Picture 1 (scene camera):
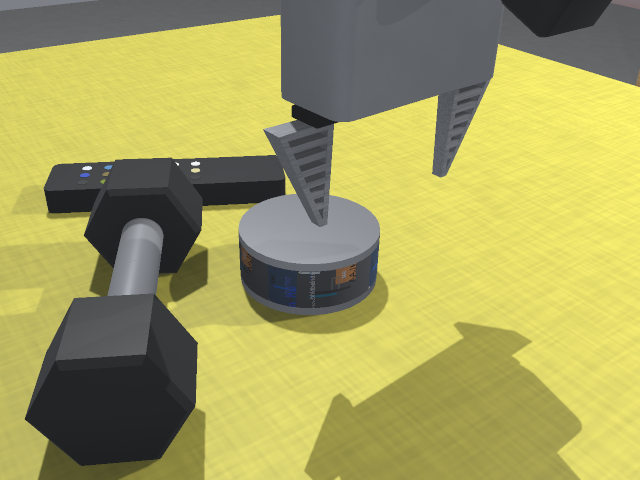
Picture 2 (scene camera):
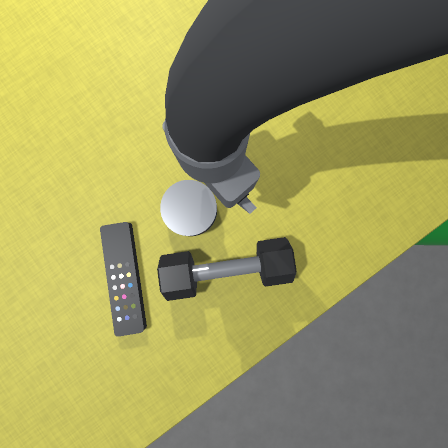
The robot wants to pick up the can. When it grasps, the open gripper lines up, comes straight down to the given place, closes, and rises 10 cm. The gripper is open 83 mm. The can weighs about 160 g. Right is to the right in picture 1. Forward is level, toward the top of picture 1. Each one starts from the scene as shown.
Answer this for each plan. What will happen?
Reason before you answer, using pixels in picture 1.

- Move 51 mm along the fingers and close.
Open fingertips: (320, 306) and (426, 253)
Their height above the table: 26 mm
Way in: clear.
Between the pads: nothing. They close 11 mm to the side of it.
Answer: The fingers miss it, and close on air.

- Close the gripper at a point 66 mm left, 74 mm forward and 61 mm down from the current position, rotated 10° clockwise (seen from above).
Open fingertips: (208, 240) and (322, 210)
Their height above the table: 16 mm
Way in: a finger hits the dumbbell at (198, 217).
Answer: A finger hits the dumbbell on the way in.
